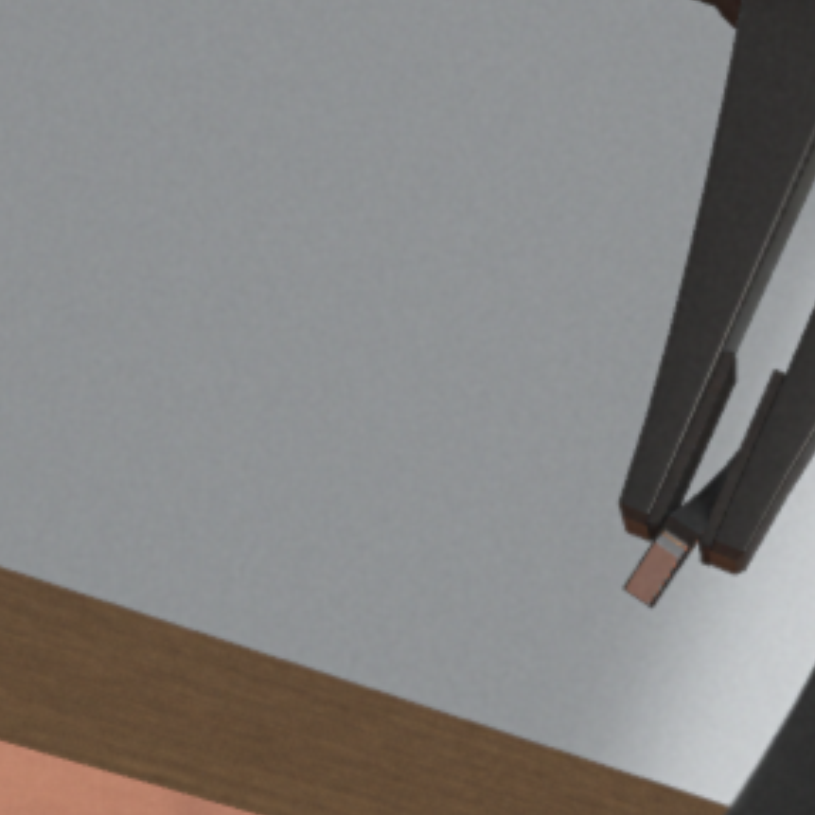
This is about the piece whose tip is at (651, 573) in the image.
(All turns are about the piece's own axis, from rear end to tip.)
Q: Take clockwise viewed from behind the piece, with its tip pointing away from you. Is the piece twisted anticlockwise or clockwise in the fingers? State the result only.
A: anticlockwise
